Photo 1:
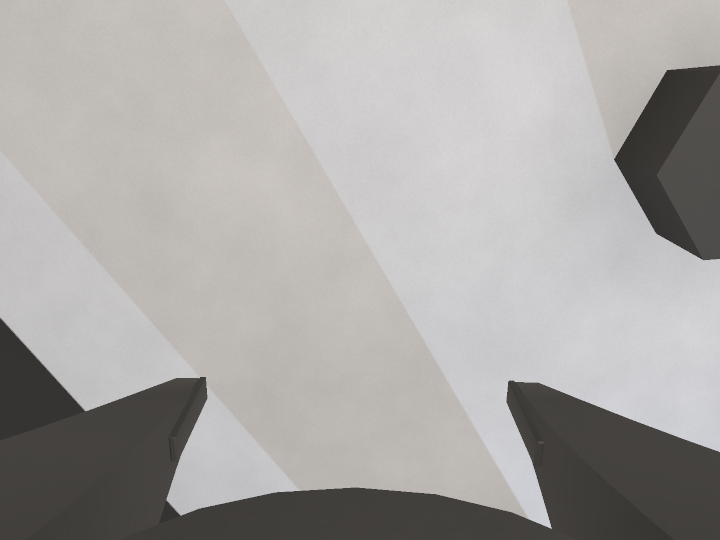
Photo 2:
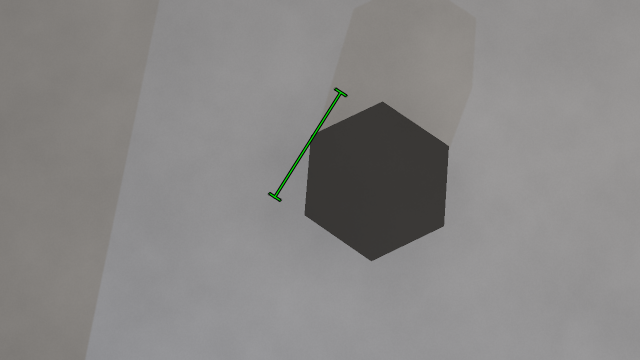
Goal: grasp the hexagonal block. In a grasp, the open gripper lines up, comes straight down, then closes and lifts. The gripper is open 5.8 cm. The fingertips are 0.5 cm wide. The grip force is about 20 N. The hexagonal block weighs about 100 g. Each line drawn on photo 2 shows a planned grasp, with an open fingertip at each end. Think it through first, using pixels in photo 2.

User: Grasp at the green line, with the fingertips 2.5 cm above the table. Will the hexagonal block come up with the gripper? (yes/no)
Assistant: Open fingertips: (274, 196) and (340, 92)
Way in: clear.
The fingers overlap it by 0.9 cm from their tips.
They meet a corner or a slope.
That's too steep for friction to hold.
Answer: no
